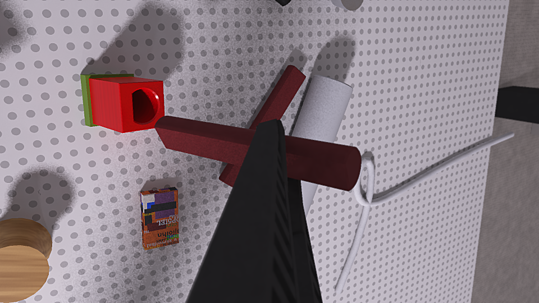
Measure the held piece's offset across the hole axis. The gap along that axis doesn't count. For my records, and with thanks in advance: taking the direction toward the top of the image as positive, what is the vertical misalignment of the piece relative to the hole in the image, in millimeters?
-10.4 mm
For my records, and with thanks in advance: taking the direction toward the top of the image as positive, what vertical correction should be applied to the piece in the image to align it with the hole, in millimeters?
+10.4 mm
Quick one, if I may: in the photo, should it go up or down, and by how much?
Up, 10.4 mm
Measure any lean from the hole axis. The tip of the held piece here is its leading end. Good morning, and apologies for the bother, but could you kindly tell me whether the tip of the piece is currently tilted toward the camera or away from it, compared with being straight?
Toward
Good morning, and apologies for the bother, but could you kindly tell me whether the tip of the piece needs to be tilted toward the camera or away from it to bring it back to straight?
Away
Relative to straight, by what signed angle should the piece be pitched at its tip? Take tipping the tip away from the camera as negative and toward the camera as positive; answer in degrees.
-7°
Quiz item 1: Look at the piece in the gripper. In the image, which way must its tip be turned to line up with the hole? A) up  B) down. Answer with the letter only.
A
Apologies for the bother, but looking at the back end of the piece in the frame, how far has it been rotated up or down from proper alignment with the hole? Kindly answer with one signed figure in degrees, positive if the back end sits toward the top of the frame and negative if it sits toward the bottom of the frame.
+3°
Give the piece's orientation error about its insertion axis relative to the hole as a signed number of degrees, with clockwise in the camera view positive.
-29°
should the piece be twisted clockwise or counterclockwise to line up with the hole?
clockwise
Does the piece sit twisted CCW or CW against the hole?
It sits twisted 29° CCW.
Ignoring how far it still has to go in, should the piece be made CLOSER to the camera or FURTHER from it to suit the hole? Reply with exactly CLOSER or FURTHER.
FURTHER
